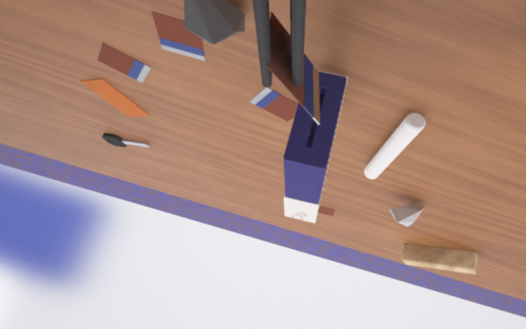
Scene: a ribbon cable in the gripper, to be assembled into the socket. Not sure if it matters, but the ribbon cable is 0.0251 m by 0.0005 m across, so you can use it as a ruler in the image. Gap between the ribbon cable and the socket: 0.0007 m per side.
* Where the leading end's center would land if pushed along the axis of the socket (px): (316, 116)
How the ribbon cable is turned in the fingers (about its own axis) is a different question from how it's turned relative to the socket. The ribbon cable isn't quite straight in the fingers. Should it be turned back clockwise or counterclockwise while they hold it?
It should be turned back counterclockwise, 4 degrees.
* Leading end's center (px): (318, 97)
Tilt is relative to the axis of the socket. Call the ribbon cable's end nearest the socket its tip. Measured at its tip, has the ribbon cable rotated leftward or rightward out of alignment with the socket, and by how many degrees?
Rightward, 34°
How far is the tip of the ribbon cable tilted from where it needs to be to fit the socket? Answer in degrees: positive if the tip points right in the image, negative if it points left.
+34°
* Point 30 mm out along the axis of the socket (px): (322, 67)
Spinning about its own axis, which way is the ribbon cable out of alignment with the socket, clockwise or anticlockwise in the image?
It's out anticlockwise.
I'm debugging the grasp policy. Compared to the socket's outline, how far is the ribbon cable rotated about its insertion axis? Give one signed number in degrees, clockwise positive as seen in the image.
-16°
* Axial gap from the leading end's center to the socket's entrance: 13.2 mm
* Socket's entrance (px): (316, 116)
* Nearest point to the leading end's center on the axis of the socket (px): (318, 97)
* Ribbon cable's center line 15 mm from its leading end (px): (295, 69)
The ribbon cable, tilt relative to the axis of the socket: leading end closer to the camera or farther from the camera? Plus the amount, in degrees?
8° closer
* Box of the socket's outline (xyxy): [306, 87, 326, 147]
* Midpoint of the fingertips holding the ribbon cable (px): (281, 58)
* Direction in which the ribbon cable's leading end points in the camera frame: [0.53, 0.48, 0.69]
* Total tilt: 35°
